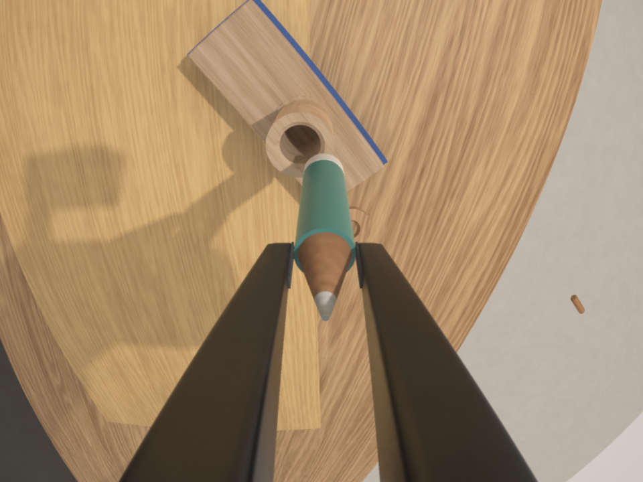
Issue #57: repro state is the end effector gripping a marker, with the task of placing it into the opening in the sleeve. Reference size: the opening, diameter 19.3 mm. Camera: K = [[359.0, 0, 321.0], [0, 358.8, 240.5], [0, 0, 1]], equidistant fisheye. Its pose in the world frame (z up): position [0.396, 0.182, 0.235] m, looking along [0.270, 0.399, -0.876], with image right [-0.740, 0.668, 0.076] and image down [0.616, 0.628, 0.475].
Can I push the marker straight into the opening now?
Not yet. Move the marker 12 mm left and 10 mm towards the camera. Then slide it straight in.
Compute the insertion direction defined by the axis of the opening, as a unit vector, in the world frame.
[-0.09, 0.01, -1.00]
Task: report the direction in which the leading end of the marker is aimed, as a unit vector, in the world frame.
[-0.09, 0.01, -1.00]
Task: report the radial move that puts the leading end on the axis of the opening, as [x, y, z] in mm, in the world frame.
[1.1, -15.1, -0.2]
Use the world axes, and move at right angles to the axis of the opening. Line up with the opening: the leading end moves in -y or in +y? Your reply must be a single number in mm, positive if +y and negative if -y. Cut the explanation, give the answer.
-15
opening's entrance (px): [299, 145]
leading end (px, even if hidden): [323, 171]
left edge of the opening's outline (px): [279, 144]
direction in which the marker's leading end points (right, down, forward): [0.00, -0.52, 0.85]
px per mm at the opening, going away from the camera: 2.0
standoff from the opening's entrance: 6 mm
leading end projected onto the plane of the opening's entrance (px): [323, 166]
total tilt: 0°
